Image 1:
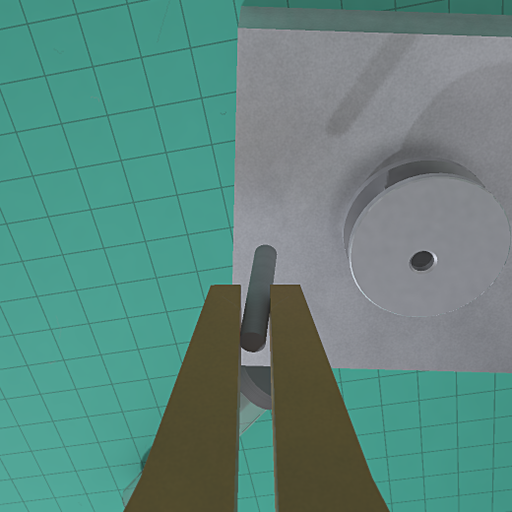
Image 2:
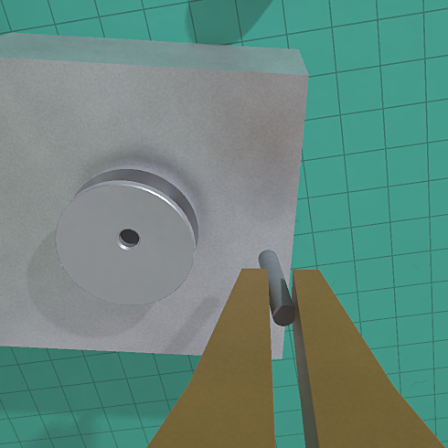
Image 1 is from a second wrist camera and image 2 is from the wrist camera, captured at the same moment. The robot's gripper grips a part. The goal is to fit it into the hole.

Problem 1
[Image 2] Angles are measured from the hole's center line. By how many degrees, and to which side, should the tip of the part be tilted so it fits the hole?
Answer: 5° to the right
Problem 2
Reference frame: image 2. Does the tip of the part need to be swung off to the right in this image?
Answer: Yes.
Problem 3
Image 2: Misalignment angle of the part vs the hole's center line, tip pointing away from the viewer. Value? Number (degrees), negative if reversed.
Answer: 7
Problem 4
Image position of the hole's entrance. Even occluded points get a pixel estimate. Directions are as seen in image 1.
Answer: [423, 262]
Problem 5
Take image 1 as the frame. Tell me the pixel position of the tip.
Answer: [265, 254]
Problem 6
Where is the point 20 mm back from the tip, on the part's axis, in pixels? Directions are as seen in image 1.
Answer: [258, 301]
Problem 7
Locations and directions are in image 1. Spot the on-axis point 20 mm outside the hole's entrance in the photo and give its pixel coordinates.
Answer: [444, 302]
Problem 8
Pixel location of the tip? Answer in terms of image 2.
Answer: [267, 258]
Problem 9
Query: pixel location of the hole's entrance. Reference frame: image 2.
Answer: [128, 239]
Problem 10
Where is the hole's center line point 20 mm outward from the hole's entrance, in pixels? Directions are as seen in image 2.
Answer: [112, 273]
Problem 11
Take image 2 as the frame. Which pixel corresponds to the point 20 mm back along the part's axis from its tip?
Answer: [276, 289]
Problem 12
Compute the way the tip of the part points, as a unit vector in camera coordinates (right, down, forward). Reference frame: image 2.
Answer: [-0.10, -0.33, 0.94]
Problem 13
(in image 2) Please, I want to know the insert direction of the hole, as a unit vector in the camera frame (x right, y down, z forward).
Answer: [0.00, -0.42, 0.91]
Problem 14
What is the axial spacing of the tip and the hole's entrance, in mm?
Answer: 3
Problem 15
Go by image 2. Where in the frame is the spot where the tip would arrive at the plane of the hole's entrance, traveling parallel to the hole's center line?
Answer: [267, 254]
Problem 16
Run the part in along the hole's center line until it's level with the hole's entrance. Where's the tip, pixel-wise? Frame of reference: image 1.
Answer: [265, 249]
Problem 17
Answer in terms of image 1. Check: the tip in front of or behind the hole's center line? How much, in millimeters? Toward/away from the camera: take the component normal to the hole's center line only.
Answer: 17 mm in front
